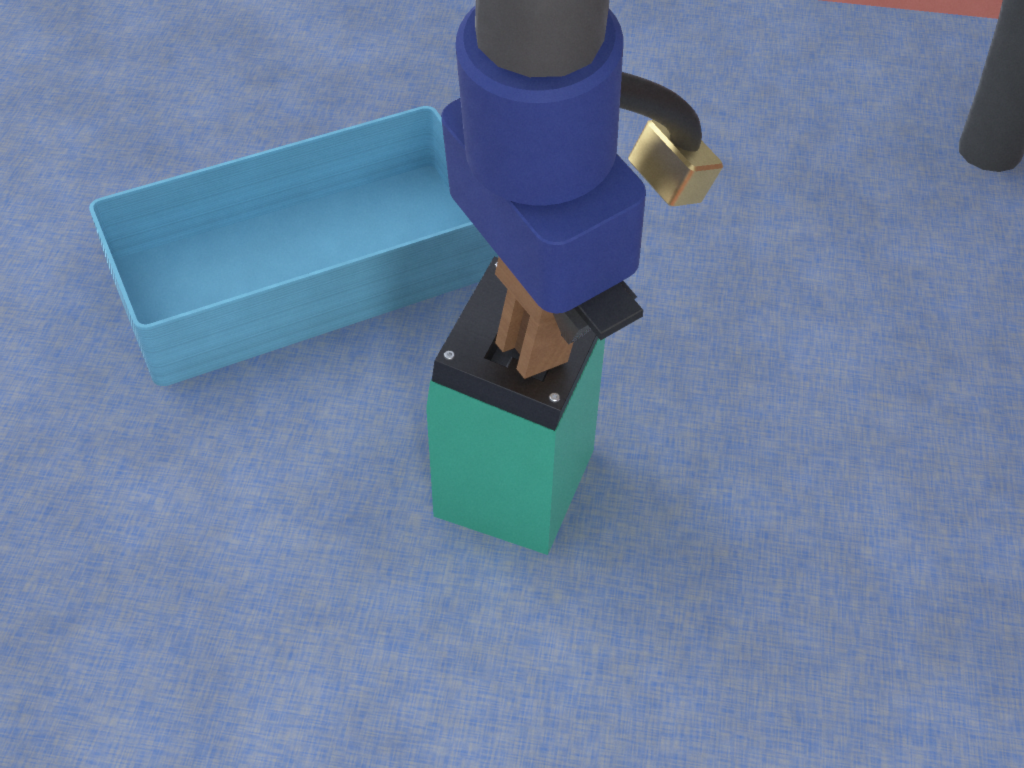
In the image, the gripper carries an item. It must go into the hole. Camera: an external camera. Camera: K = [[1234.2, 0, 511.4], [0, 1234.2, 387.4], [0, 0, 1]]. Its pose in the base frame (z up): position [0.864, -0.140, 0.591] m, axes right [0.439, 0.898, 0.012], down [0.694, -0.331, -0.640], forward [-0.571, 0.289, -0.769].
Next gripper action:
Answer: Tilt the item's tail end 5° toward the camera, pivoting on its tip. Roll it 35° counterclockwise, as seen from its tail end. Move the item 3.7 mm left and 3.9 mm away from the camera. Then push it straight in.
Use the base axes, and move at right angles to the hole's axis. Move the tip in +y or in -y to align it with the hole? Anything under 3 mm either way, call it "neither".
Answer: neither
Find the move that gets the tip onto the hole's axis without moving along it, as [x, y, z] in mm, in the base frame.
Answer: [-5.3, -0.5, 0.6]
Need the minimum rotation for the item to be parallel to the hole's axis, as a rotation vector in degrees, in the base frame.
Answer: [3, 3, -1]
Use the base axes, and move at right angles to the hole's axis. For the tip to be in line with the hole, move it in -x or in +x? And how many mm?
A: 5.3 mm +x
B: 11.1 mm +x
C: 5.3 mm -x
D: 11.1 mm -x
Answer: C
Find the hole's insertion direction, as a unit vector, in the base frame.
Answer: [-0.10, -0.09, -0.99]
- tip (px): (531, 353)
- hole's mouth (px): (524, 347)
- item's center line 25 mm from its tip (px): (540, 317)
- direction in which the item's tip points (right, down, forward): [-0.17, 0.65, 0.74]
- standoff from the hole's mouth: 1.6 mm
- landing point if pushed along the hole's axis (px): (530, 355)
